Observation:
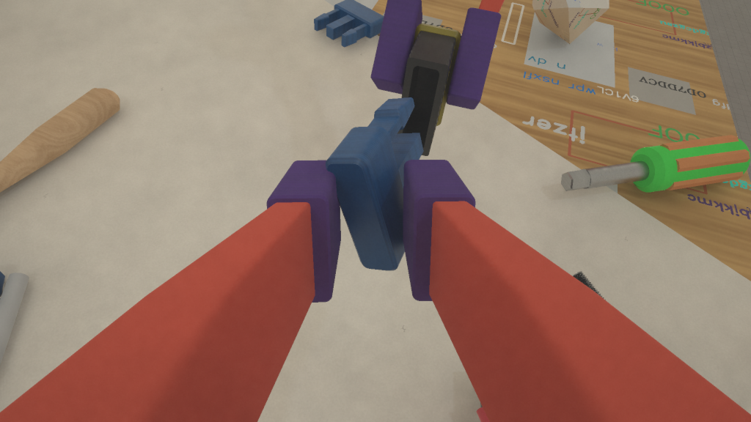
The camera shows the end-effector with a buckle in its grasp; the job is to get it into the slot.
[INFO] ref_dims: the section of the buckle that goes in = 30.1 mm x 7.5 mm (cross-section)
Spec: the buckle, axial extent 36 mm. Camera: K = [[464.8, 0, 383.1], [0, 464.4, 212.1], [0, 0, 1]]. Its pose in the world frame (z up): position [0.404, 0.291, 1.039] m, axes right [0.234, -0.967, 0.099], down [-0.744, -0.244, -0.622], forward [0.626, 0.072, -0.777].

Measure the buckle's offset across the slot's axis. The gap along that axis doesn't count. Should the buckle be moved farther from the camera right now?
Yes
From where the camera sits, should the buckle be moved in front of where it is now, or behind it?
behind
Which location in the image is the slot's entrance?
(418, 110)
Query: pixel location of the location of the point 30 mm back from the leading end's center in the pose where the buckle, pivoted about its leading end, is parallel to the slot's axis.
(387, 210)
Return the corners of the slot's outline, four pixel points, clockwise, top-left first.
(413, 65), (440, 70), (423, 150), (400, 145)
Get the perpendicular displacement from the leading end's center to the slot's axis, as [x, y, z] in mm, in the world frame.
[-0.7, 0.8, -5.6]
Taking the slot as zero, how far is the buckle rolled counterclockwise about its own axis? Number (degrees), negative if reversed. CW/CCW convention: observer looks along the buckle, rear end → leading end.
21
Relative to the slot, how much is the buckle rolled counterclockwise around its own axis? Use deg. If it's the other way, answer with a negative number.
21
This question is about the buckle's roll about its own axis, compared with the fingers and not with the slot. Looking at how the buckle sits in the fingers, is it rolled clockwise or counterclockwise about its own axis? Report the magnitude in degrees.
Counterclockwise, 15°
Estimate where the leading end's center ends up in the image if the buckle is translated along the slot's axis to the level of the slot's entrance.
(424, 96)
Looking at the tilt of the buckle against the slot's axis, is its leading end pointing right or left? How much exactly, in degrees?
Right, 8°
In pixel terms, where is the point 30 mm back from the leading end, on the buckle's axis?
(371, 206)
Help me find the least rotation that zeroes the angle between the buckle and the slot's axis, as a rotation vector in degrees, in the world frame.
[1, 0, 8]
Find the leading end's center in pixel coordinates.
(409, 141)
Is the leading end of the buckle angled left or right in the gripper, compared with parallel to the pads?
Right
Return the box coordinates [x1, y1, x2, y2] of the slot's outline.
[400, 65, 440, 150]
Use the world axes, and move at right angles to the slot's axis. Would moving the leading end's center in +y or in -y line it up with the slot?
+y
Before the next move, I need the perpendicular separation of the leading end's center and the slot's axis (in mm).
5.7 mm
